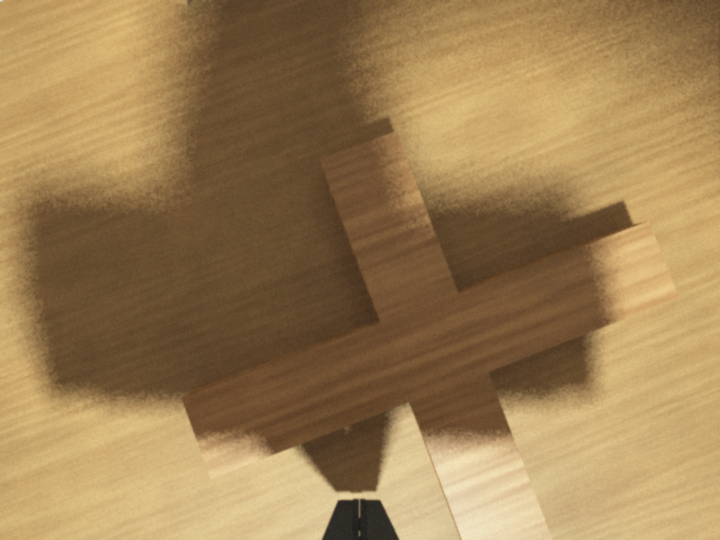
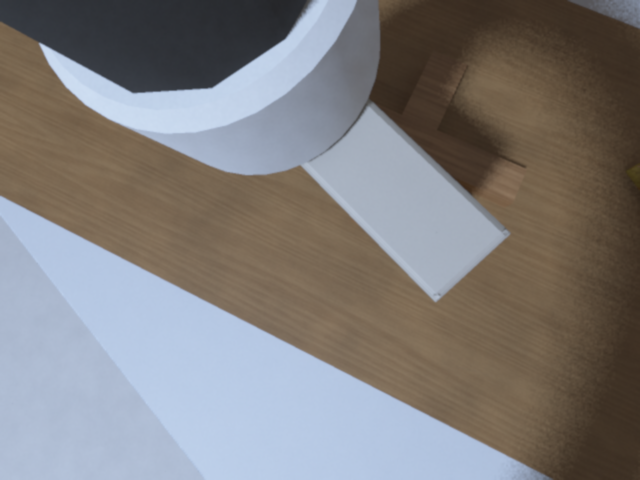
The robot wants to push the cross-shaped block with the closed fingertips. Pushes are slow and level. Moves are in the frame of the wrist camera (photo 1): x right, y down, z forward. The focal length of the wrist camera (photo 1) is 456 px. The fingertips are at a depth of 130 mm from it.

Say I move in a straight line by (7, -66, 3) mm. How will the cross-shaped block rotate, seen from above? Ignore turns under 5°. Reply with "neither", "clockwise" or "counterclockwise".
clockwise
